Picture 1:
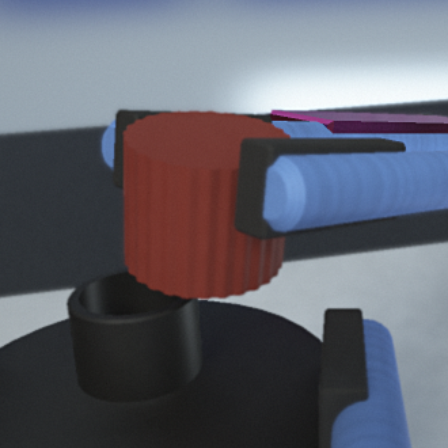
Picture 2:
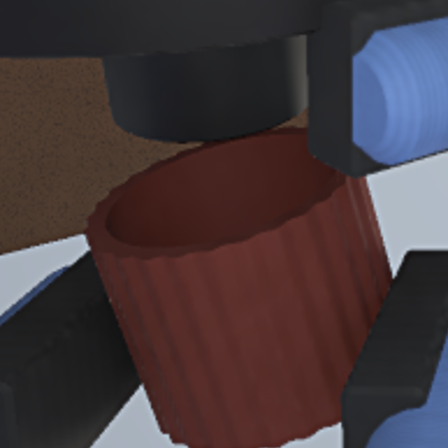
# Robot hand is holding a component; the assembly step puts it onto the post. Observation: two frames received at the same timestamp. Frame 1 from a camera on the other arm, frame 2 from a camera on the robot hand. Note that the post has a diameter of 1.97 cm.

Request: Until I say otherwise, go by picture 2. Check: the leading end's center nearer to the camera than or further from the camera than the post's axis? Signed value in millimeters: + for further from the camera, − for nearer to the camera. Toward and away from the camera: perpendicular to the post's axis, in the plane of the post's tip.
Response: -12

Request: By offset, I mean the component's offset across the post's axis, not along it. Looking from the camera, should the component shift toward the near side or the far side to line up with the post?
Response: Far side

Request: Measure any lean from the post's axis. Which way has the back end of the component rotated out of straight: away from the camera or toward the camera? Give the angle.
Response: Toward the camera, 3°

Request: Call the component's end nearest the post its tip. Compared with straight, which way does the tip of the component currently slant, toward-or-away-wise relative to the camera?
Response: Away from the camera
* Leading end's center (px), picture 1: (205, 256)
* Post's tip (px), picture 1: (133, 291)
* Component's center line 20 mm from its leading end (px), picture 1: (210, 141)
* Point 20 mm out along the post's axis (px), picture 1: (120, 168)
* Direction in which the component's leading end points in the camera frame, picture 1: [-0.12, 0.90, 0.42]
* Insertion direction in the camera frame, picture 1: [0.00, 0.95, 0.32]
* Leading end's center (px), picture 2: (224, 186)
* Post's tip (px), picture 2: (216, 102)
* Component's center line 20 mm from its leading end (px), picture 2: (282, 362)
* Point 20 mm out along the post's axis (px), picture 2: (240, 273)
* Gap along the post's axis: 4 mm
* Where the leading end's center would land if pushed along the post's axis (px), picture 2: (220, 152)
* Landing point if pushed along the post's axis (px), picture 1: (206, 276)

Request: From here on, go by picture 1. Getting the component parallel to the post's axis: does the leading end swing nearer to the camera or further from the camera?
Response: Nearer

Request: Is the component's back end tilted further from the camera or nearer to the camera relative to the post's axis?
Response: Nearer
